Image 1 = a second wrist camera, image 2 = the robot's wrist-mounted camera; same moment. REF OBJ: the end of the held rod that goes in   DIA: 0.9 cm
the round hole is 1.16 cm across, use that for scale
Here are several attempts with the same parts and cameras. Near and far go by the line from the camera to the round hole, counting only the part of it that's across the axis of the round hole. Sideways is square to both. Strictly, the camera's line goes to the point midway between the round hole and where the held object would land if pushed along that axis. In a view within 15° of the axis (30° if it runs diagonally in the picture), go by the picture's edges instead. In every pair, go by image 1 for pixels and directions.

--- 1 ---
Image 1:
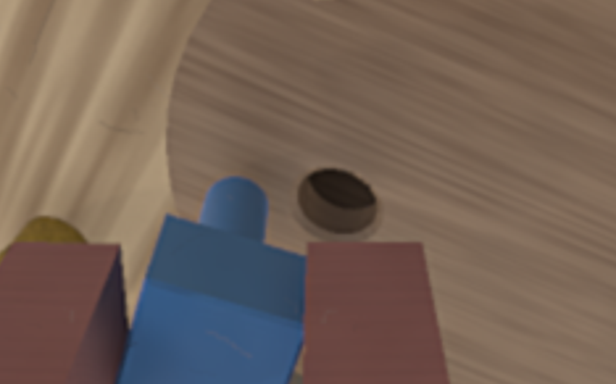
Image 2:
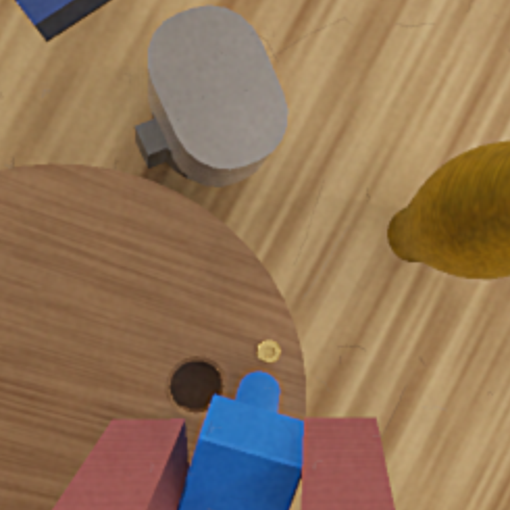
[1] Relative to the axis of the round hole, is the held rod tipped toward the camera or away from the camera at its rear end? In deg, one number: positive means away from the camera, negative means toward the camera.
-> -20
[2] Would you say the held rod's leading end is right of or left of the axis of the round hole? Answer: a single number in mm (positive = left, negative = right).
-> 12.6
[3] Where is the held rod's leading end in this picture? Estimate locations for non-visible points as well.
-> (236, 203)
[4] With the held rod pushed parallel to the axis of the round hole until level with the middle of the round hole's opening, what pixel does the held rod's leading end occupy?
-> (243, 190)
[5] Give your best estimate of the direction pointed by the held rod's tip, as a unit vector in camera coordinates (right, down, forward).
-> [-0.01, -0.35, 0.94]

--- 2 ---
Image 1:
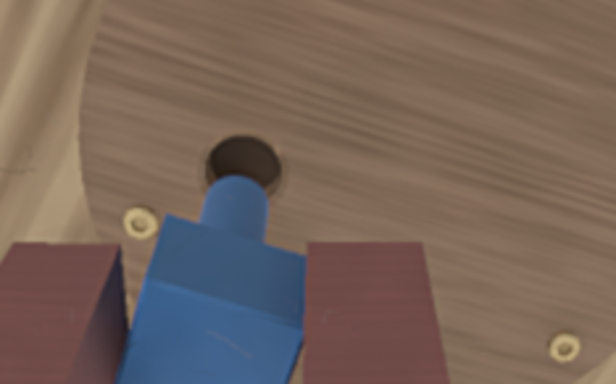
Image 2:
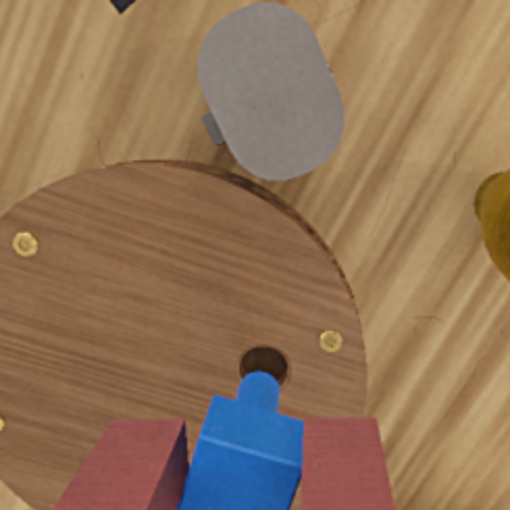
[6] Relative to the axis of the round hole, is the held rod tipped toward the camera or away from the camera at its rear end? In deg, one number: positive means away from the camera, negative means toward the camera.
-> 0
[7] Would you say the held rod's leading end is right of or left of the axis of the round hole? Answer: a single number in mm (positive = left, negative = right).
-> 0.0
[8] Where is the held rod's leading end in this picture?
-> (236, 203)
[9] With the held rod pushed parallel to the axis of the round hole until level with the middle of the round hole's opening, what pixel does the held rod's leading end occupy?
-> (242, 174)
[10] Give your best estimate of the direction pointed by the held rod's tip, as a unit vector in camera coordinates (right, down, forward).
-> [-0.01, -0.35, 0.94]

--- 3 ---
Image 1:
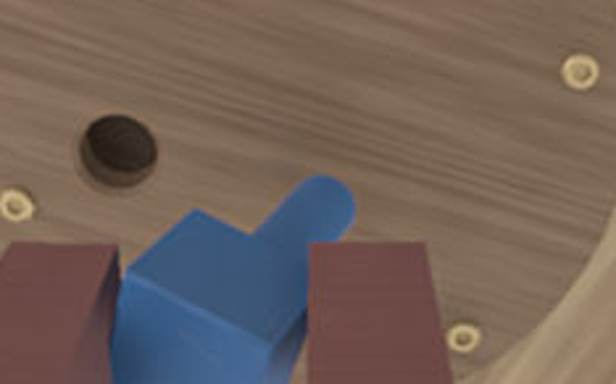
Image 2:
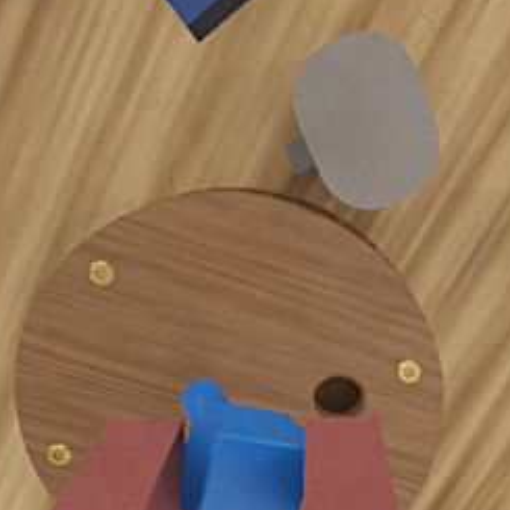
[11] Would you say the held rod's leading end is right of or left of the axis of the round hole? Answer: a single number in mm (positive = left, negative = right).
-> -30.2
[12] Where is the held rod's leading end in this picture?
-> (327, 202)
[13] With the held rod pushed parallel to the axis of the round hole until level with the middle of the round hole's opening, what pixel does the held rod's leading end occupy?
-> (327, 181)
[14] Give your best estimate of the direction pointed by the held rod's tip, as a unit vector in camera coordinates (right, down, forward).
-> [0.34, -0.35, 0.87]

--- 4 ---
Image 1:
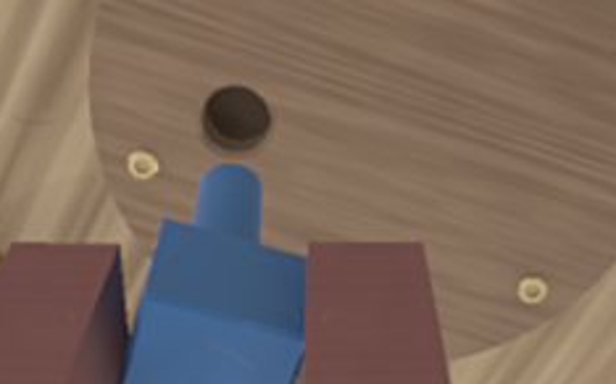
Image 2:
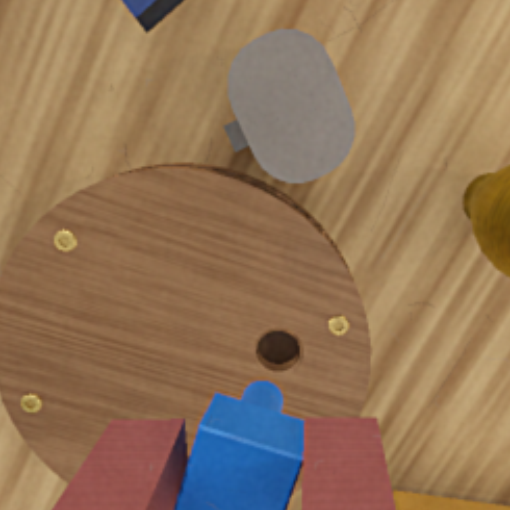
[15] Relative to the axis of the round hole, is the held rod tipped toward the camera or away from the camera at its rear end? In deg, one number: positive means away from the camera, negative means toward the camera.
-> 3
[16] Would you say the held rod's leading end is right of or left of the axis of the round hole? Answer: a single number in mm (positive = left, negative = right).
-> -2.9
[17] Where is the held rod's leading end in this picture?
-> (231, 188)
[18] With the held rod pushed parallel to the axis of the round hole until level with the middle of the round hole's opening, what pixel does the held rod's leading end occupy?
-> (253, 121)
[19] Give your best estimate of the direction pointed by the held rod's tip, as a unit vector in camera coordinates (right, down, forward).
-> [-0.03, -0.42, 0.91]

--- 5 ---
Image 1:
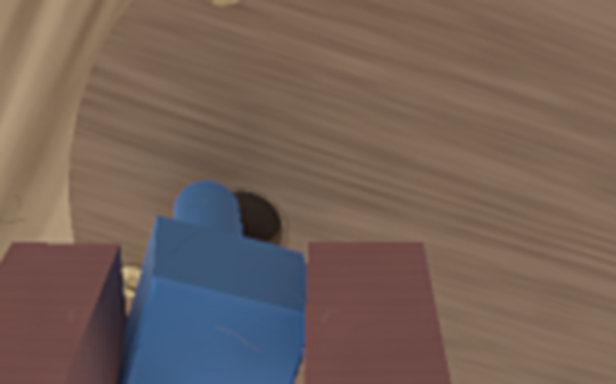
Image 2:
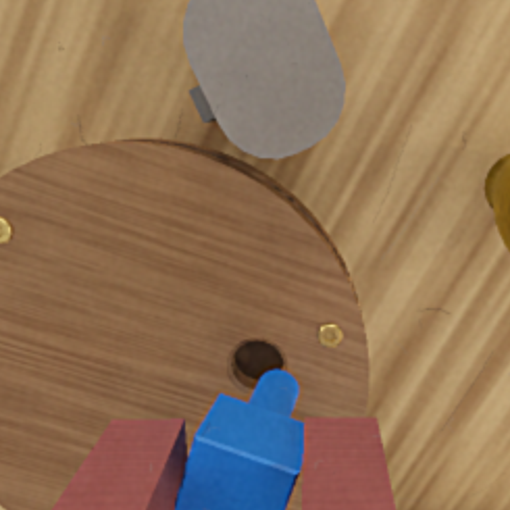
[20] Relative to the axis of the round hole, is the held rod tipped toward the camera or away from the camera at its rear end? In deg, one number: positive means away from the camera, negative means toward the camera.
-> -2
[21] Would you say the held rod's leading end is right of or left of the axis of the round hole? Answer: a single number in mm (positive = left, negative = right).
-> 5.6
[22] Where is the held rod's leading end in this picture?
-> (206, 208)
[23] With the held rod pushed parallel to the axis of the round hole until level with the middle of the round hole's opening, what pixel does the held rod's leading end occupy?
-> (206, 204)
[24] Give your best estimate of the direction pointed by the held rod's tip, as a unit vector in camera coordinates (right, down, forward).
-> [-0.13, -0.32, 0.94]
